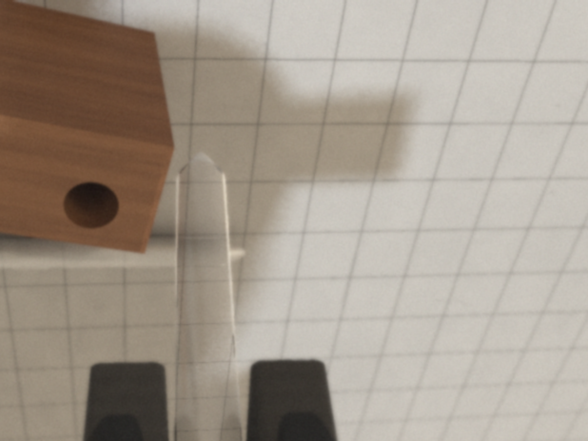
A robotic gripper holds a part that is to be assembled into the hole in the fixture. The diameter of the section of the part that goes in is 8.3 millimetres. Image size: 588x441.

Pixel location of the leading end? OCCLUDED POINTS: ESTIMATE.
(200, 156)
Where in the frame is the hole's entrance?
(91, 205)
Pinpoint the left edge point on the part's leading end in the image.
(194, 157)
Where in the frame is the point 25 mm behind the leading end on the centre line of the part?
(202, 249)
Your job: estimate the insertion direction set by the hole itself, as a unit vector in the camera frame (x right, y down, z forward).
[-0.11, -0.69, 0.72]
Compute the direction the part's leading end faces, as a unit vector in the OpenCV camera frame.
[-0.02, -0.73, 0.69]
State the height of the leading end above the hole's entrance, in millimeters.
10.4
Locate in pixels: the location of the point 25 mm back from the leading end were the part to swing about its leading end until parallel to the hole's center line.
(218, 242)
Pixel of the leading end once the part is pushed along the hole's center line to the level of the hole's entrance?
(193, 127)
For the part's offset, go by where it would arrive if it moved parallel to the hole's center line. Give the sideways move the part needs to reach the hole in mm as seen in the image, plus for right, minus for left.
-21.0 mm
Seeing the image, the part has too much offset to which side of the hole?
The right
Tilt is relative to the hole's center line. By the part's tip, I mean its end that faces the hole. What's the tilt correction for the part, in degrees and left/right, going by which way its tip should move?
6° left
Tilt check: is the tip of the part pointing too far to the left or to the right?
right
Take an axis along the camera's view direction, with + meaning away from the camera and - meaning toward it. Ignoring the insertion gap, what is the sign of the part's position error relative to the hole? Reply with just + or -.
-
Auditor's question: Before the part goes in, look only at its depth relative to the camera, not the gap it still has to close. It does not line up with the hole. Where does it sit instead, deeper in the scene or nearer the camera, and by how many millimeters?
Nearer the camera, 14.8 mm
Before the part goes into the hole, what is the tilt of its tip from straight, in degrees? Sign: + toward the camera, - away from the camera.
+3°
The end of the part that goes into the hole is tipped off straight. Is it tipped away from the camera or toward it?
toward
